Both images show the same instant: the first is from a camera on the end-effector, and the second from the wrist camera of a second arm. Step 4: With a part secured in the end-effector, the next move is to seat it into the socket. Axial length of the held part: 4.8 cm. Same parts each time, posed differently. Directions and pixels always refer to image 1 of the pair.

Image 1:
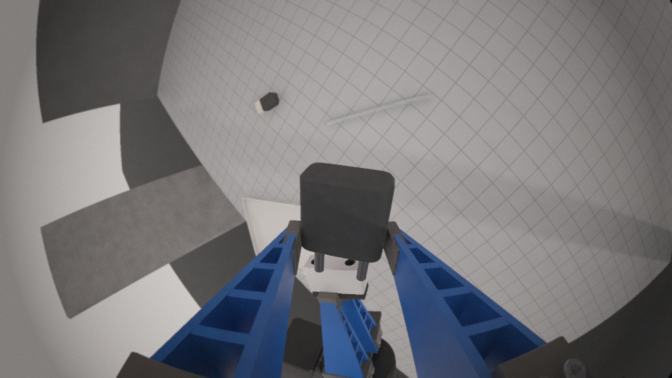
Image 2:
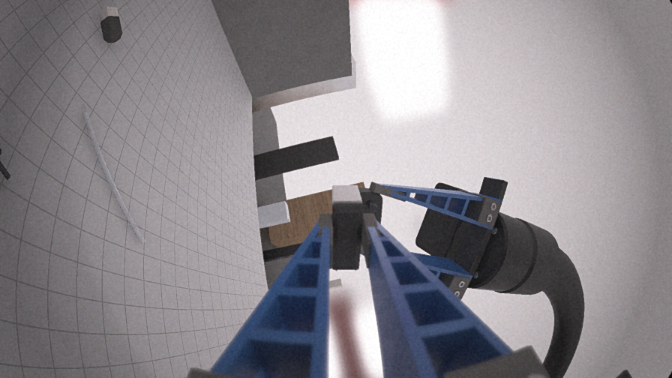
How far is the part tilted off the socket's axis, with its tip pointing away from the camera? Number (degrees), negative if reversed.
8.4

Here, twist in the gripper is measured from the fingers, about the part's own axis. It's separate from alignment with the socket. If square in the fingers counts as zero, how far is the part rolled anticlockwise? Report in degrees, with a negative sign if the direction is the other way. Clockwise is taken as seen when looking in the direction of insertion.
-14.5

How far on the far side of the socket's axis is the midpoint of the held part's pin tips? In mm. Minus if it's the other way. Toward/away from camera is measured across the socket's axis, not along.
-17.7

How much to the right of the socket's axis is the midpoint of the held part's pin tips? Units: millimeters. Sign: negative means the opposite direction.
1.8

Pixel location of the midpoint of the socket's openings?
[332, 261]

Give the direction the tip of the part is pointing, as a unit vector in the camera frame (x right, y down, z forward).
[-0.04, 0.90, 0.44]

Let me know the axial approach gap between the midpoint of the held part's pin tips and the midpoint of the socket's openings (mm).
5.4 mm

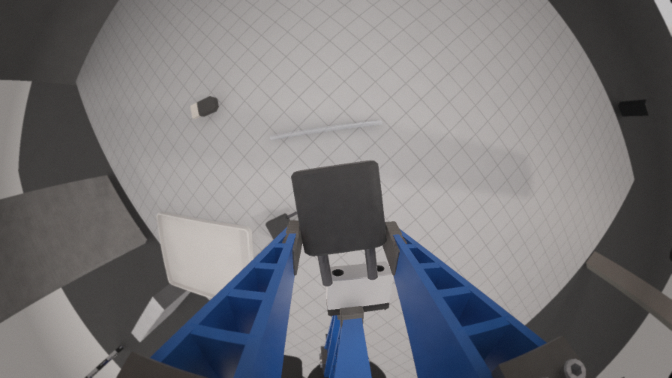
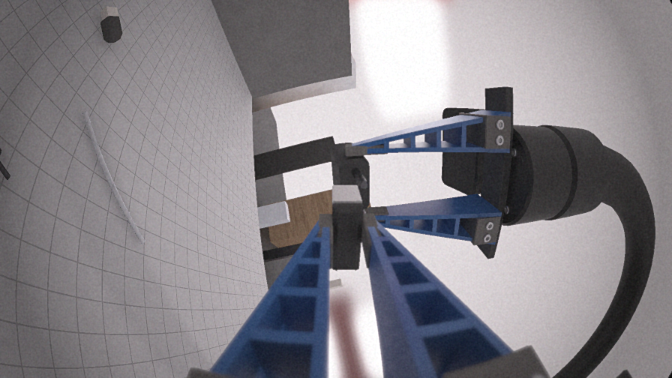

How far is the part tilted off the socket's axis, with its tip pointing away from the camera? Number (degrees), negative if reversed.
-7.6

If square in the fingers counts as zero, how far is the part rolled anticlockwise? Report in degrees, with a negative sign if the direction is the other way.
-1.0

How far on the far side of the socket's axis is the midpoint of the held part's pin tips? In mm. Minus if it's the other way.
-10.3

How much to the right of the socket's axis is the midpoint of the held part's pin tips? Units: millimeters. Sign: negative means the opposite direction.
-3.4

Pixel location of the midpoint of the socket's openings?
[358, 270]

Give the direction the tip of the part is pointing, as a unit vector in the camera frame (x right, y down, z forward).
[0.15, 0.98, 0.12]

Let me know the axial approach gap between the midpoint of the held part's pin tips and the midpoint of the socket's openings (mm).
1.6 mm

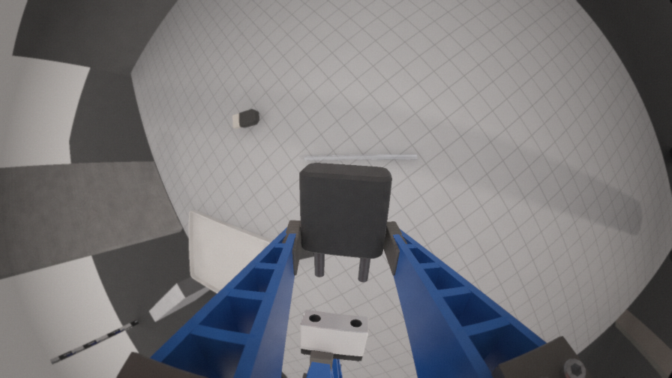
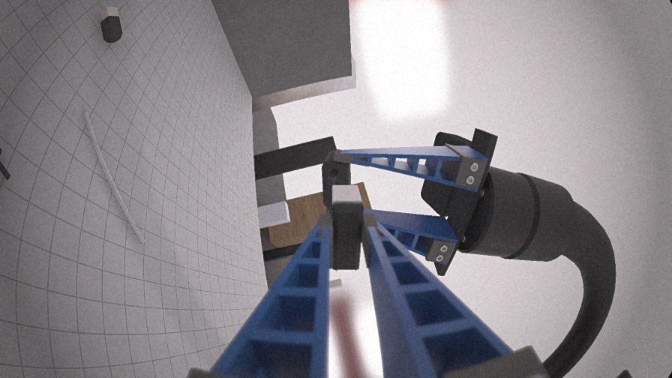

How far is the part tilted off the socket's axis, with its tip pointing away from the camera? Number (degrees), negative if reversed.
7.2

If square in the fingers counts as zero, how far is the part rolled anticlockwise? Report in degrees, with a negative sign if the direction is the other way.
-10.0

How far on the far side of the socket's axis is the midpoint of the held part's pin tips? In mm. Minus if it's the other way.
5.8

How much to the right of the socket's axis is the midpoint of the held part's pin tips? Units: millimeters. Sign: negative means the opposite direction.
0.5

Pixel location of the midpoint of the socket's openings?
[335, 321]

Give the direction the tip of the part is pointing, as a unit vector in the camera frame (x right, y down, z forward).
[-0.02, 0.94, 0.33]

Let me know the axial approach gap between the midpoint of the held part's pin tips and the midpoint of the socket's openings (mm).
21.1 mm

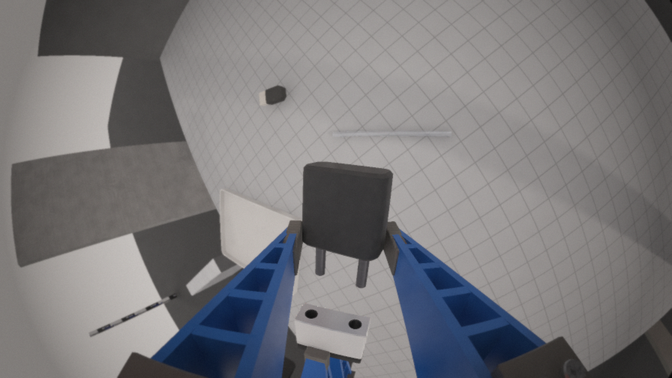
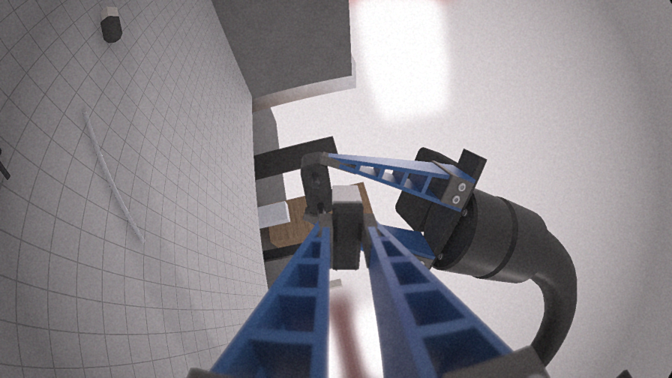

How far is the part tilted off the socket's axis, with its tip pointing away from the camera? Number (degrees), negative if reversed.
-5.0

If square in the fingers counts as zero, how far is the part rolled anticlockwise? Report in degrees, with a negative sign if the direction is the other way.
-25.9

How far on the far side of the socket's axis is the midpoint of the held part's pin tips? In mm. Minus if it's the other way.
12.3

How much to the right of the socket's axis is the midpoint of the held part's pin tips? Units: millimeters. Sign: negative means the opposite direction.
2.0

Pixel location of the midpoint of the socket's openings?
[332, 319]

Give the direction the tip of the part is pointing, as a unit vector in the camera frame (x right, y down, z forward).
[-0.05, 0.97, 0.23]

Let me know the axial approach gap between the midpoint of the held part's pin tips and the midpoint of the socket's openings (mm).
12.1 mm

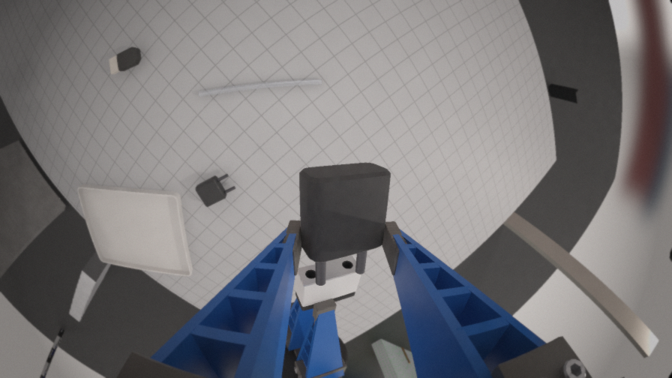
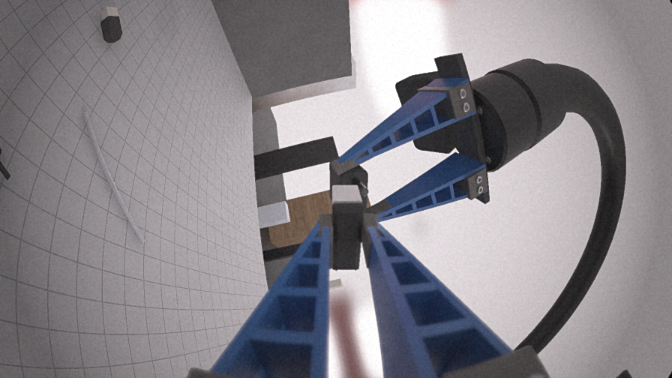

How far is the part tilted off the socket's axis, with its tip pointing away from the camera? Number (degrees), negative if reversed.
-9.4

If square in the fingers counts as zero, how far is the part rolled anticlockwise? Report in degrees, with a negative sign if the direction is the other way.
24.1

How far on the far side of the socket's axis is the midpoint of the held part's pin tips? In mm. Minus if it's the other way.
-8.3

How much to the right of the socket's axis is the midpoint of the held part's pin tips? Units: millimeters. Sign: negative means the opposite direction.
5.6

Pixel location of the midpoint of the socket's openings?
[329, 269]

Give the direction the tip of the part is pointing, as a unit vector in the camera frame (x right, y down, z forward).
[-0.02, 0.94, 0.33]

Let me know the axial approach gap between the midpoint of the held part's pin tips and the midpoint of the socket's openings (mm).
5.4 mm
